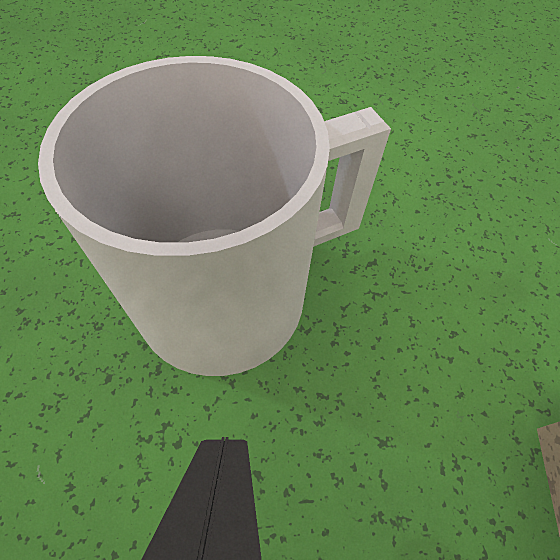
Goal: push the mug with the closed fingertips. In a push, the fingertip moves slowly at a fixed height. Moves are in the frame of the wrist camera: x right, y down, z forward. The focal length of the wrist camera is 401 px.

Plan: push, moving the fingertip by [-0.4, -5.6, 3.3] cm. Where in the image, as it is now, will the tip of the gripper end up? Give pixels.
[227, 232]

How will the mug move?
It slides along with almost no turn.
